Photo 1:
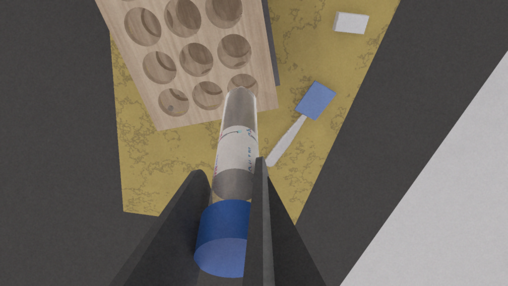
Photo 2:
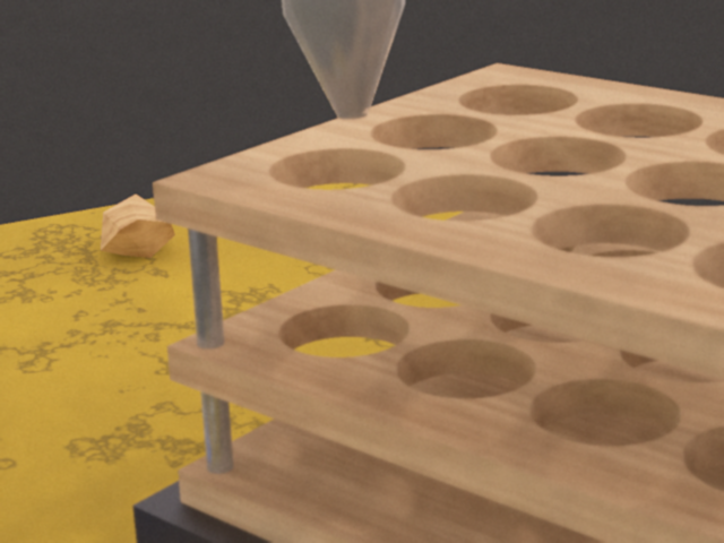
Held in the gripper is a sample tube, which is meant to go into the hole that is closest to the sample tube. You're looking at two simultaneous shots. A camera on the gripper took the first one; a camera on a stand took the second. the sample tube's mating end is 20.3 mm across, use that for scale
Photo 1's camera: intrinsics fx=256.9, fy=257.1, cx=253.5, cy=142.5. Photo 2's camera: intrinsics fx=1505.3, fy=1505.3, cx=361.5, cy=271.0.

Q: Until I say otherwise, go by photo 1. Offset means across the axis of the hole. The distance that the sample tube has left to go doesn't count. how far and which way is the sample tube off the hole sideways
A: 1.3 mm left
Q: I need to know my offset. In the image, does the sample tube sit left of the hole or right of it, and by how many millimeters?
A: Left of it, 1.3 mm
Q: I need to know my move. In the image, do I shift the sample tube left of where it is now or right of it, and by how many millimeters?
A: Right of it, 1.3 mm
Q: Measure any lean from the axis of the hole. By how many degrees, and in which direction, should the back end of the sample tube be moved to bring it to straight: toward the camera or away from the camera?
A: 3.9°, toward the camera
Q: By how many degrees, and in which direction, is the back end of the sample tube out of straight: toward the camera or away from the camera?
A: 3.9°, away from the camera
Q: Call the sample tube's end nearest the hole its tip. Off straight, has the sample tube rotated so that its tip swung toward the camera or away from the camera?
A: Toward the camera
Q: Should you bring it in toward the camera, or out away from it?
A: Out away from it
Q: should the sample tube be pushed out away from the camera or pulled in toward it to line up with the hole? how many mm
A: pushed out away from the camera, 3.6 mm
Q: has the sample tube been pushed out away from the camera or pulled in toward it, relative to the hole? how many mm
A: pulled in toward the camera, 3.6 mm
